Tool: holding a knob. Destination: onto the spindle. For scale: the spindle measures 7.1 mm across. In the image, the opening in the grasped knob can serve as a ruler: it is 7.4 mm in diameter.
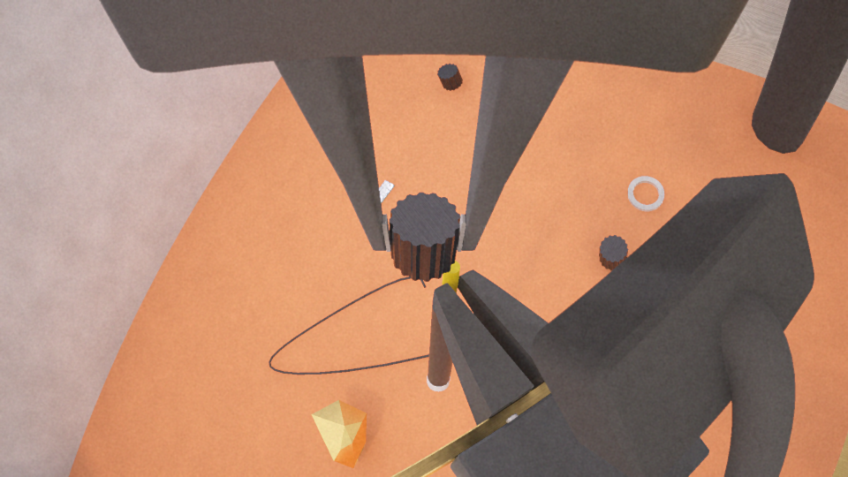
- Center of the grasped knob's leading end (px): (423, 254)
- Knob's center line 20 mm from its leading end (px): (424, 223)
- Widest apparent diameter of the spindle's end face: 17 px
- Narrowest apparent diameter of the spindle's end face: 13 px
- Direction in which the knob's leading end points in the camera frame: [-0.02, 0.61, 0.79]
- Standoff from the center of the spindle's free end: 10 mm
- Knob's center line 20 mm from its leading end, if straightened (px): (424, 222)
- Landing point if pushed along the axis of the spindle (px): (423, 268)

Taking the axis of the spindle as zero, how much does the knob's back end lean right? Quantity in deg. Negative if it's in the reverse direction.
0

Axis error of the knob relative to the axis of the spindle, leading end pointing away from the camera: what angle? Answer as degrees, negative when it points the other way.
1

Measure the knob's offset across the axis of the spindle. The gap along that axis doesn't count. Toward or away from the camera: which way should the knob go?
Away from the camera

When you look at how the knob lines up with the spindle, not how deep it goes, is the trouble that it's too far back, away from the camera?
No

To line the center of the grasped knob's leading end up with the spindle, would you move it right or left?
Right
